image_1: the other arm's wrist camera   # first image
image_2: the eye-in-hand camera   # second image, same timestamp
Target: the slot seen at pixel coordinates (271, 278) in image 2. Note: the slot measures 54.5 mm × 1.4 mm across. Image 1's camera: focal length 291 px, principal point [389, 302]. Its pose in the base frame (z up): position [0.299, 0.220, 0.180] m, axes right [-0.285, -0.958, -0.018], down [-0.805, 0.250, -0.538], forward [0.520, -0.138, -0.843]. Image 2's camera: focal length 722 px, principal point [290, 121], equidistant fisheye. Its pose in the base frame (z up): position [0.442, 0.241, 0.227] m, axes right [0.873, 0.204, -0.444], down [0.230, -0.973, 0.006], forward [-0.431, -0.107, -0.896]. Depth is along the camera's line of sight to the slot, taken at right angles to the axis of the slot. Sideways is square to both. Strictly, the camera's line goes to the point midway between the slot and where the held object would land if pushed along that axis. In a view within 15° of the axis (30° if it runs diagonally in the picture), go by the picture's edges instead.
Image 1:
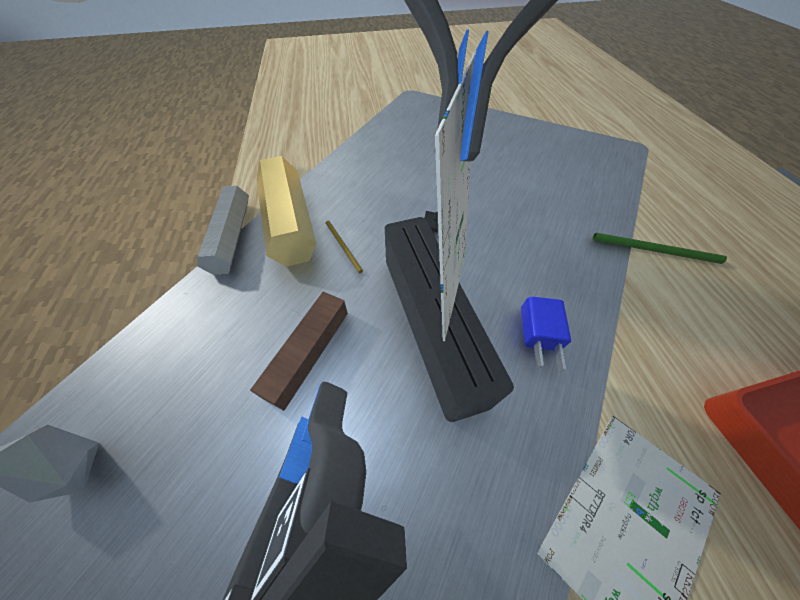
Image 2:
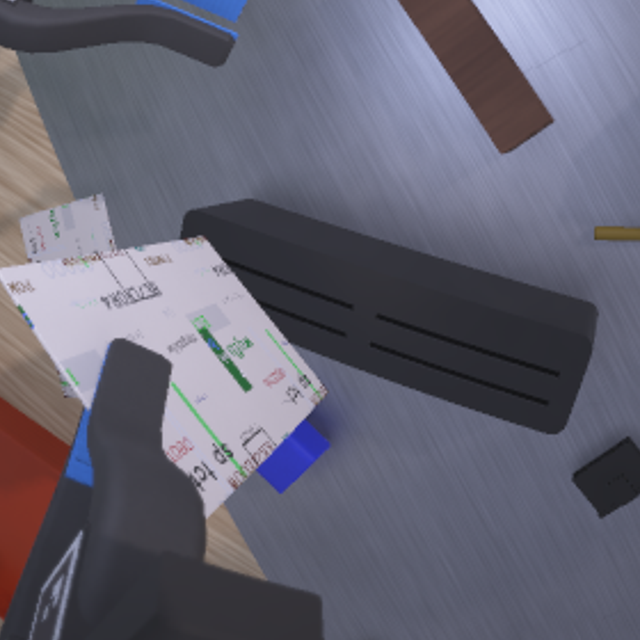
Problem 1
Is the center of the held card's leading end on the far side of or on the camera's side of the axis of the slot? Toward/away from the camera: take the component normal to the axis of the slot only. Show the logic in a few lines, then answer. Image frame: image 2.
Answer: Image 2: leading end at [264, 314], slot at [271, 278]
Image 1: leading end at [455, 294], slot at [454, 338]
Let g be the gap along the axis, d the offset away from image 2's camera, and s the offset downward in image 2
s ≈ 8.5 mm
In image 2 it looks 5.4 mm out along the axis: 0.51 g + 0.86 d - 0.03 s = 5.4
In image 1 it looks -7.4 mm across the axis (right is positive): 0.99 d + 0.12 s = -7.4
Solving: g = 25.4 mm, d = -8.5 mm
So: Camera's side
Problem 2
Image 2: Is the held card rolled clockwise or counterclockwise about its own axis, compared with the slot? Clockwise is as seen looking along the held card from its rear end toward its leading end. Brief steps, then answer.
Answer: Across its leading end, its midline runs from [206, 240] to [324, 388]
Matched to the slot, that would run from [180, 284] to [354, 344]
So it's rolled about 34° clockwise
So: Clockwise
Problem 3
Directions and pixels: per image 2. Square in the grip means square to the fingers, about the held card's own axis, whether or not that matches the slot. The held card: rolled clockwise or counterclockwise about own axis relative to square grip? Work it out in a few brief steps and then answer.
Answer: Across its leading end, its midline runs from [206, 240] to [324, 388]
Square in the fingers, that would run from [193, 255] to [339, 374]
So it's rolled about 13° clockwise
So: Clockwise
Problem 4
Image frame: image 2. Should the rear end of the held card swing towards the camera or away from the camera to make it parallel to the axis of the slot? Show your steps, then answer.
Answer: If it were straight, the held card would be seen about 32° from end-on
It's seen about 22° from end-on
Its rear end leans 32 - 22 = 10° towards the camera, so its leading end points away from the camera
So: Away
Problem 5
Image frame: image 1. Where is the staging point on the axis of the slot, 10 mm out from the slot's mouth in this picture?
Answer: [457, 330]
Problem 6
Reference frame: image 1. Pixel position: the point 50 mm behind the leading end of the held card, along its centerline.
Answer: [457, 205]
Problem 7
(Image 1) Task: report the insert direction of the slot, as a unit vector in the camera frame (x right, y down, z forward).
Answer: [0.02, 0.54, 0.84]
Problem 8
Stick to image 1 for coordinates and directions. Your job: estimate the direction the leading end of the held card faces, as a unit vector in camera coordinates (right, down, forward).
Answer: [0.16, 0.60, 0.78]
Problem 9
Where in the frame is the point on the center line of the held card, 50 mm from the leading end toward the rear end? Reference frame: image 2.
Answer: [181, 356]
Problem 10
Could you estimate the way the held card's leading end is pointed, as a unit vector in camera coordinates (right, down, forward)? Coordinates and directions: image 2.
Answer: [0.30, 0.07, 0.95]
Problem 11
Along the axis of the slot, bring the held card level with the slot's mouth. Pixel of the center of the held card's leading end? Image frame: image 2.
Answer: [305, 293]
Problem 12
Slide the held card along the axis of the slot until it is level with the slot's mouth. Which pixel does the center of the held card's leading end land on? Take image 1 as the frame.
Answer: [447, 319]
